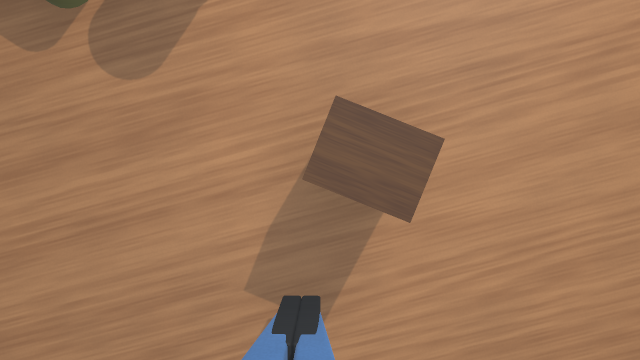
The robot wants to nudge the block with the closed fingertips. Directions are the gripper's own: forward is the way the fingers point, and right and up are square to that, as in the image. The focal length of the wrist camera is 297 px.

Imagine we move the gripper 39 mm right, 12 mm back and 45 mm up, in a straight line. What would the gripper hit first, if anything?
The block

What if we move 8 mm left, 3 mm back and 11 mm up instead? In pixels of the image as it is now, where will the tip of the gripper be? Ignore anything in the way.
(281, 287)

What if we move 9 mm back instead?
(299, 322)
